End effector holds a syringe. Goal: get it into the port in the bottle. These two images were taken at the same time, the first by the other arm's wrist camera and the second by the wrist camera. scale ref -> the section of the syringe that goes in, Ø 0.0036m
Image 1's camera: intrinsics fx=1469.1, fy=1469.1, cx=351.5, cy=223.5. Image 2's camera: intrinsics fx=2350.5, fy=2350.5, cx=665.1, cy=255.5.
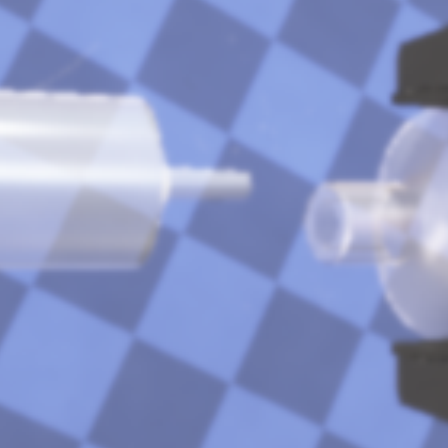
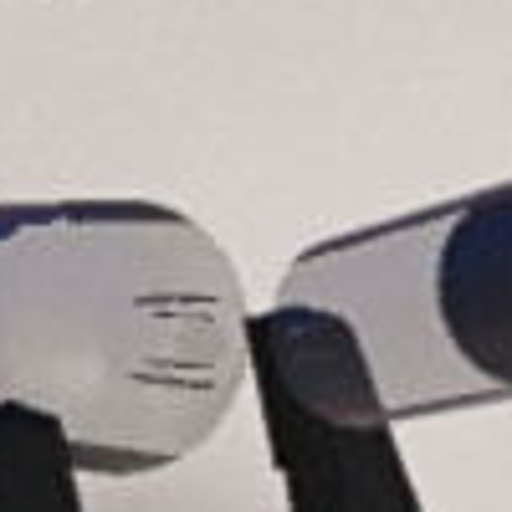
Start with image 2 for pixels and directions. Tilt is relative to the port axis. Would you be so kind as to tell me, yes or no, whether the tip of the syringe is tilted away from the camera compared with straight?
Yes
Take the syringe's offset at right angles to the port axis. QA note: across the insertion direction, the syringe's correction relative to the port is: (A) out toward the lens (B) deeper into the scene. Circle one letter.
A
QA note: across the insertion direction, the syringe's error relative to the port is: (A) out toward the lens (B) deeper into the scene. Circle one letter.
B
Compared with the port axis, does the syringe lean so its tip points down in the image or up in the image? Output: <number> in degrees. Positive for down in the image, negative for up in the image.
8
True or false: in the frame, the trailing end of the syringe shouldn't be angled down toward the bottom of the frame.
False
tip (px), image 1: (245, 186)
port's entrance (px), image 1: (325, 224)
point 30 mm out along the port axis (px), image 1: (77, 224)
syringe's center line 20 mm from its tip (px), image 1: (62, 181)
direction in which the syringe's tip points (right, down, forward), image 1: [0.90, 0.01, 0.43]
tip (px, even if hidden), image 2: (296, 345)
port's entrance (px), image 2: (202, 342)
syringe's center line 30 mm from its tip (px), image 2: (457, 305)
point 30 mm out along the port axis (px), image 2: (359, 353)
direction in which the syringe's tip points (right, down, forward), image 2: [-0.58, 0.15, 0.80]
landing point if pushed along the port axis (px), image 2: (241, 342)
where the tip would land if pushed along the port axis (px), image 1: (331, 187)
